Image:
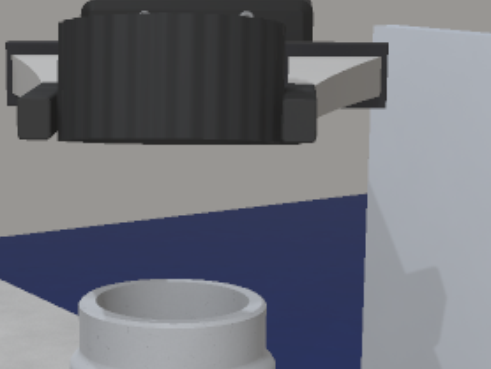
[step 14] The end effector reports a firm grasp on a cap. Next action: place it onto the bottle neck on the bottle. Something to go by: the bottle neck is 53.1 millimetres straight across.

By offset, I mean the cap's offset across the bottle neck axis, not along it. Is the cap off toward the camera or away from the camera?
toward the camera
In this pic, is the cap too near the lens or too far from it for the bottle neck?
Too near
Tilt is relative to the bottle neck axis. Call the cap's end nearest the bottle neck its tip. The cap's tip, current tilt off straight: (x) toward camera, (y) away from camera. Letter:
x
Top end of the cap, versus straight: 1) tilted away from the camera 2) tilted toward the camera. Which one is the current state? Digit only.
1
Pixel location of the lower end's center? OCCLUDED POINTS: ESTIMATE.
[169, 141]
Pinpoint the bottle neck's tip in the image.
[172, 299]
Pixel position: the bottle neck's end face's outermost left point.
[82, 299]
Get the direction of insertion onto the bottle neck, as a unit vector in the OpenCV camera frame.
[0.01, 0.97, 0.24]
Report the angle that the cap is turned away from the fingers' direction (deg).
80°
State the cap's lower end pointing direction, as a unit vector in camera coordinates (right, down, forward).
[-0.01, 1.00, 0.06]
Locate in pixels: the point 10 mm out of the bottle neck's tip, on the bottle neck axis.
[172, 265]
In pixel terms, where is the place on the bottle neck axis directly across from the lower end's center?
[173, 136]
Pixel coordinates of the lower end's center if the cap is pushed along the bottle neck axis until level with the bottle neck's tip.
[169, 308]
